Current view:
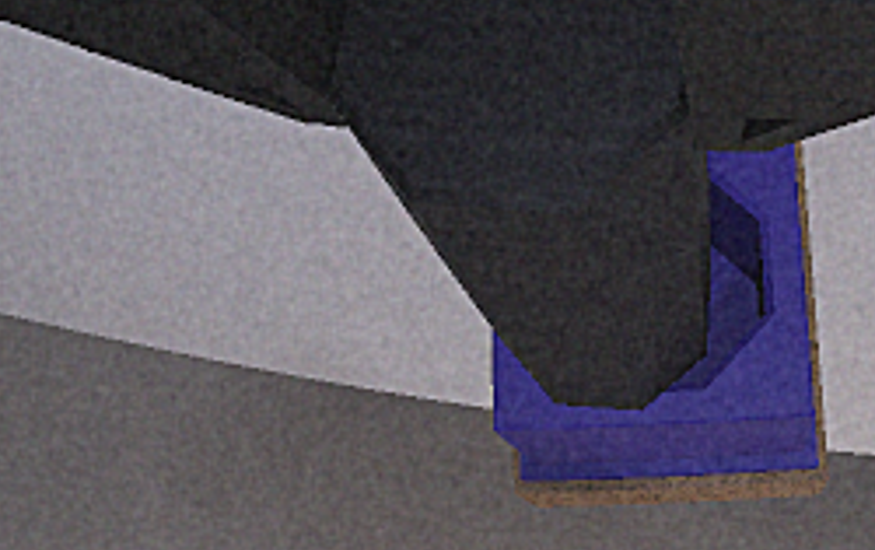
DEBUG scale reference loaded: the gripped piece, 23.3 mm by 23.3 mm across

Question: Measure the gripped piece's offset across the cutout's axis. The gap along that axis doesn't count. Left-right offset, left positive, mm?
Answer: 6 mm
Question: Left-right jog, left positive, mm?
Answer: -6 mm
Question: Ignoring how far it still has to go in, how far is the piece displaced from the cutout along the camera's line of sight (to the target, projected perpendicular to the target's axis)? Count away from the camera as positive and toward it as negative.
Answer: -3 mm
